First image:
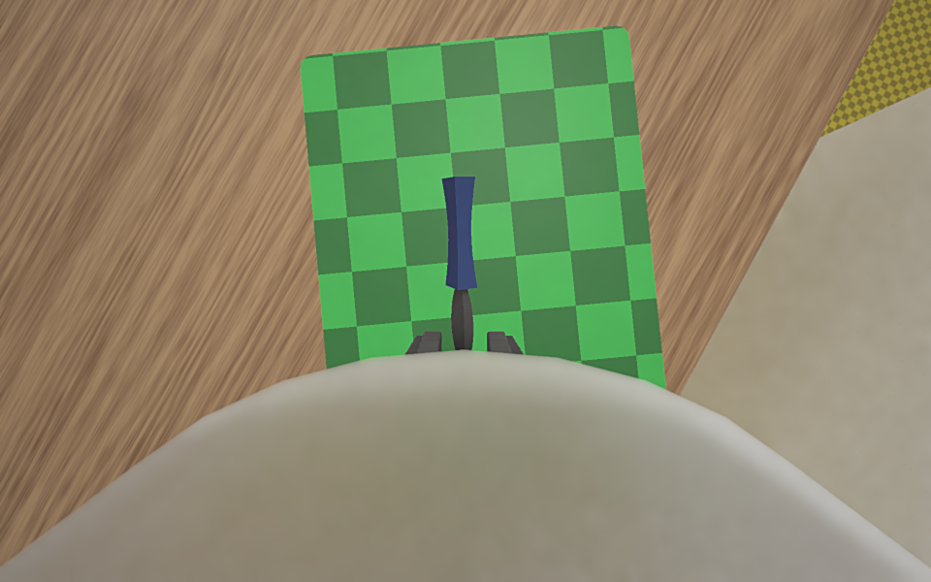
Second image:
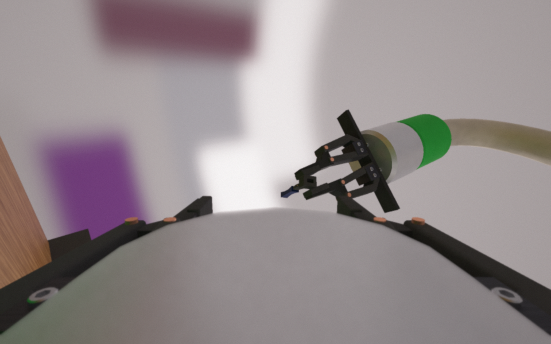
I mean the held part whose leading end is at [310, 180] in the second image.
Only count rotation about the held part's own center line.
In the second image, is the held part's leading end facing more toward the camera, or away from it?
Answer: Toward
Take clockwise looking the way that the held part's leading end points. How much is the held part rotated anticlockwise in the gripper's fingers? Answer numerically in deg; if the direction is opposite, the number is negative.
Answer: +26
